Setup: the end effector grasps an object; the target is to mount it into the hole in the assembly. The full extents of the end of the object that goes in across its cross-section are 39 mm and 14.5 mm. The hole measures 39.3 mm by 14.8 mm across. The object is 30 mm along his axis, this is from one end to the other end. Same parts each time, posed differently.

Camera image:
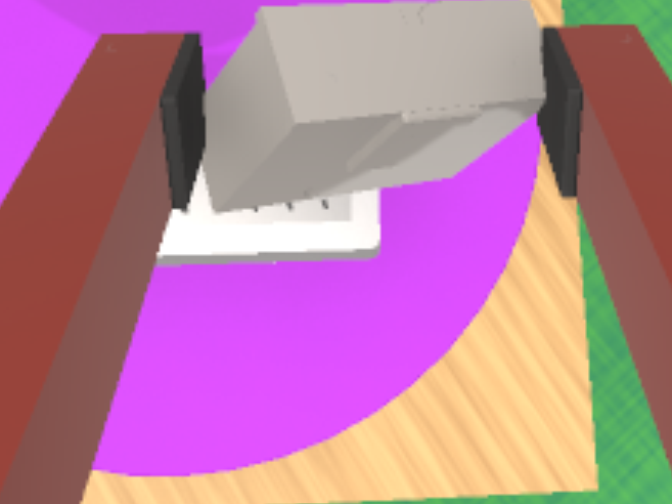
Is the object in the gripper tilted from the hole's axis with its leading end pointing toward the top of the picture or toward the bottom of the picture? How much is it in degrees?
down, 13°
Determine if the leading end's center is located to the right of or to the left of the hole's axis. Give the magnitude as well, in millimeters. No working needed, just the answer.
right, 17 mm
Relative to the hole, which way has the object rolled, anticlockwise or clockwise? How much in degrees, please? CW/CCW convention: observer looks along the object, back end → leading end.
anticlockwise, 15°
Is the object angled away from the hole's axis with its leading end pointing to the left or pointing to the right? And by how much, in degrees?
left, 26°
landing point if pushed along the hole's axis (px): (332, 176)

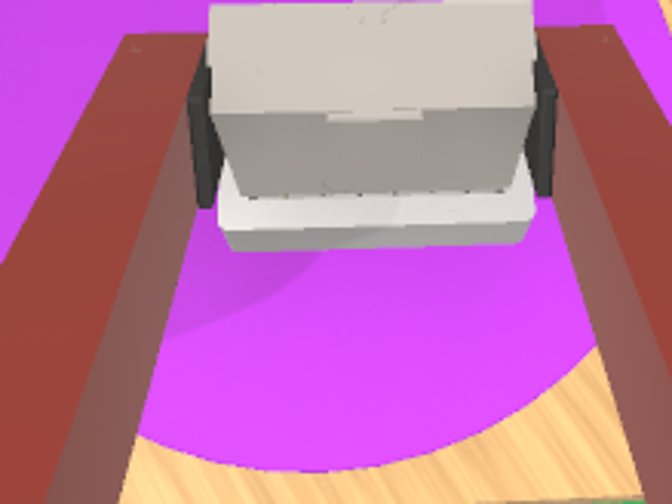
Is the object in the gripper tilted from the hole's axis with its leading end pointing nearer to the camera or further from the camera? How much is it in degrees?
nearer, 2°
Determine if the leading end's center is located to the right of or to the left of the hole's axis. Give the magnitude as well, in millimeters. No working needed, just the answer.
0 mm
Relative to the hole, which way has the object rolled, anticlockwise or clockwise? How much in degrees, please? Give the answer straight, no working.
0°
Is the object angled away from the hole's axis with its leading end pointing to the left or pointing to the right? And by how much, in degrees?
0°
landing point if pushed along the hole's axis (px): (376, 167)

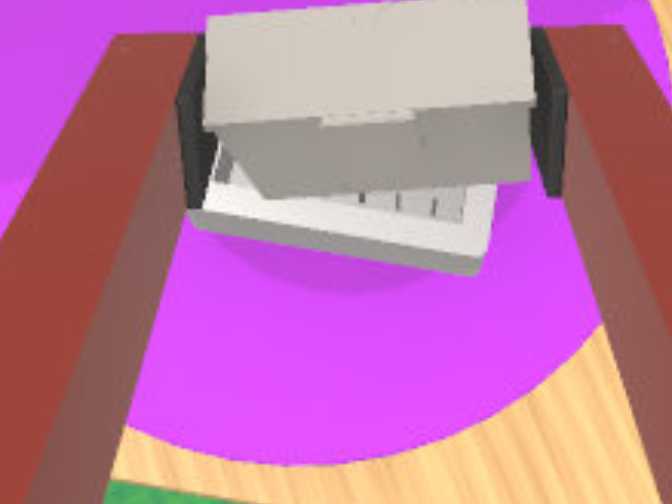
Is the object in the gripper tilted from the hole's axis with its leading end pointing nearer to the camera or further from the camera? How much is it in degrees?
nearer, 1°
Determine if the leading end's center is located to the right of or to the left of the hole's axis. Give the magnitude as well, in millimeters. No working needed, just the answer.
right, 8 mm
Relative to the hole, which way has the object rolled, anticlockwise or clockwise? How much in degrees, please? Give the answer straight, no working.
anticlockwise, 12°
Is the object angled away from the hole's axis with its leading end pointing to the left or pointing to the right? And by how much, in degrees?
right, 8°
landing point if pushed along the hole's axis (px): (395, 169)

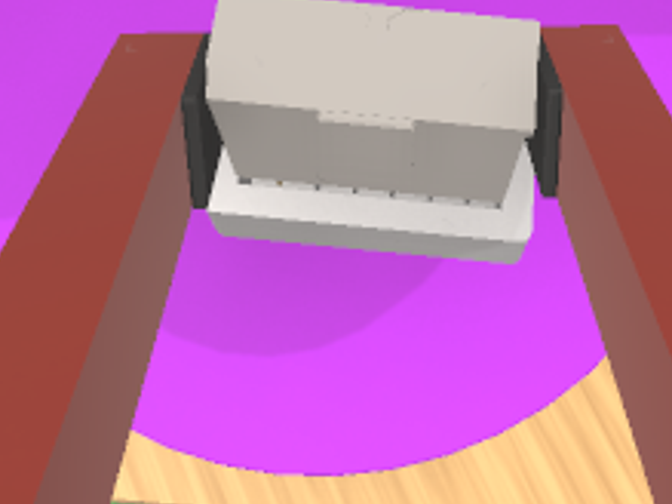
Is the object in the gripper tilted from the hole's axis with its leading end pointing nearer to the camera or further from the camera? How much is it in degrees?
0°
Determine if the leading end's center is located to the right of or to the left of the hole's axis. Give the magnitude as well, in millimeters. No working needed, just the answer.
0 mm
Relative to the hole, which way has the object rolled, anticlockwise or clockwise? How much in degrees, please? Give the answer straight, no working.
0°
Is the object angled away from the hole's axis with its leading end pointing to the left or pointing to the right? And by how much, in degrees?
0°
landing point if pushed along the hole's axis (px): (375, 150)

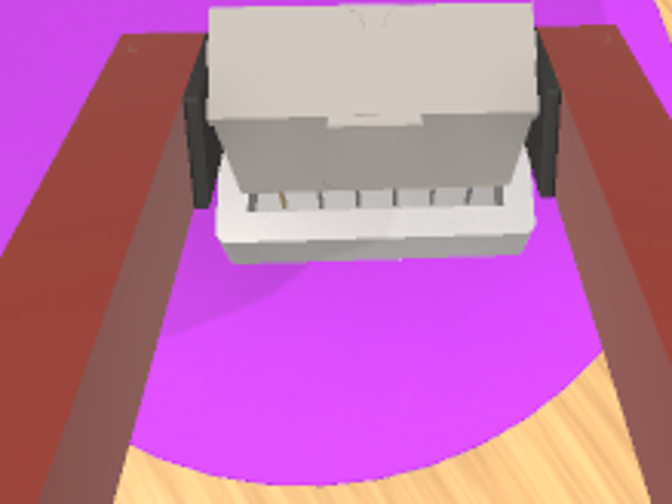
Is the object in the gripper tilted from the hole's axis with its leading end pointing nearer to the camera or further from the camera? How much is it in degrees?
0°
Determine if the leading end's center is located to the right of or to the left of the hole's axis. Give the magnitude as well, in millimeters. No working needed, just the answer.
0 mm
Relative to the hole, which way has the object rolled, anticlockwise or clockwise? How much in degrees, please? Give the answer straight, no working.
0°
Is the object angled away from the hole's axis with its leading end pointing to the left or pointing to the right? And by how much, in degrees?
0°
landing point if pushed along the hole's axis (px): (375, 163)

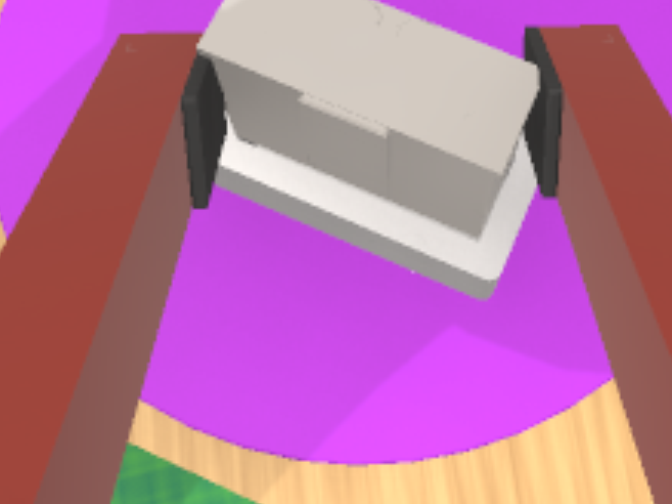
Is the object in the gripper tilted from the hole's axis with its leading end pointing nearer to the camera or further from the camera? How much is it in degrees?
0°
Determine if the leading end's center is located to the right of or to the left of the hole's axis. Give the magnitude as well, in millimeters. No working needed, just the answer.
0 mm
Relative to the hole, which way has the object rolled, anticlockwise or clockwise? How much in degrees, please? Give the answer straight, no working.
0°
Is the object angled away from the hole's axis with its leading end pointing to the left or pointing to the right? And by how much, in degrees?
0°
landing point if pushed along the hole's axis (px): (376, 147)

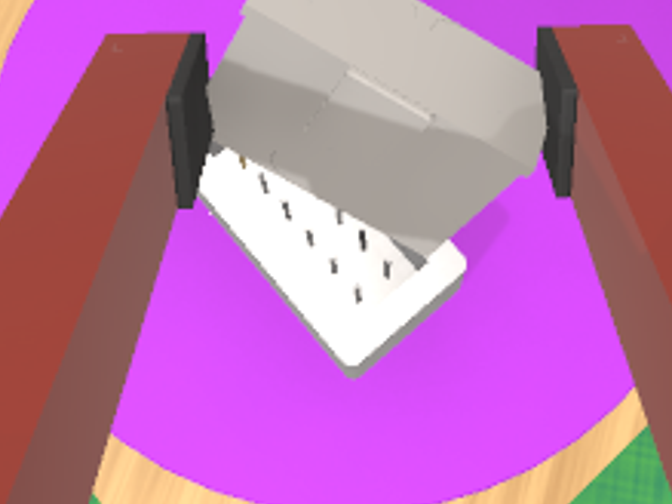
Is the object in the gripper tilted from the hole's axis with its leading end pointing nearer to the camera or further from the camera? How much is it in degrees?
nearer, 5°
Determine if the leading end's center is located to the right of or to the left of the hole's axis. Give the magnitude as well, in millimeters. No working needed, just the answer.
right, 3 mm
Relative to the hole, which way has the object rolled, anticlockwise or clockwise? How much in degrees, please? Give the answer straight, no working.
anticlockwise, 27°
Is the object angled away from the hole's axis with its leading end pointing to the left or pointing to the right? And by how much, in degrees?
left, 25°
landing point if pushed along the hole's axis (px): (330, 184)

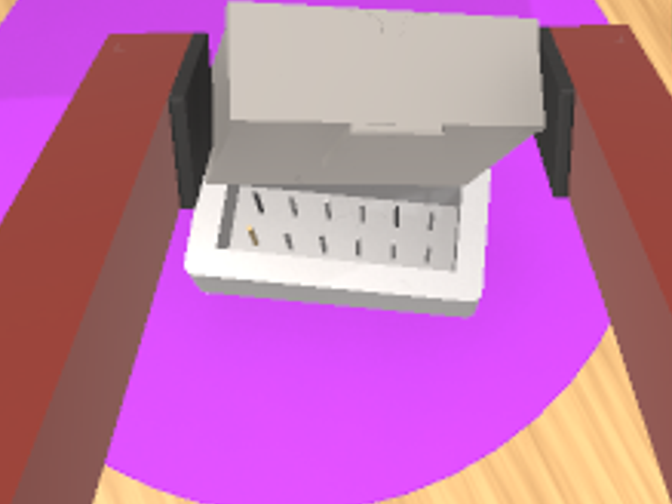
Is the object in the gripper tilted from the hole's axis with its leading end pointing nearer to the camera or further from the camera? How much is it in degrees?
further, 5°
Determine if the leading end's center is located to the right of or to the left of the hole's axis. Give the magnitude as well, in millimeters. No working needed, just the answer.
right, 1 mm
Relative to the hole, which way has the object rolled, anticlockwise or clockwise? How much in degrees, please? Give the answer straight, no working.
anticlockwise, 11°
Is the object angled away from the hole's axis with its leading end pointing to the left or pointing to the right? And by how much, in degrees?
left, 15°
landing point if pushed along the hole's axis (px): (343, 186)
